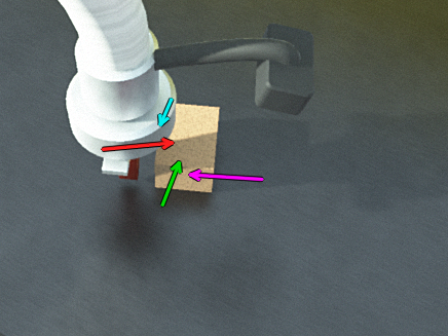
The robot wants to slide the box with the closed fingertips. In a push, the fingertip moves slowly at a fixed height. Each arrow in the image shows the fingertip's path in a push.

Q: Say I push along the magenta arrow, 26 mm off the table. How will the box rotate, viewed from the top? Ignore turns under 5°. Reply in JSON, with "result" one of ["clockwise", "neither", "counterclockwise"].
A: {"result": "clockwise"}
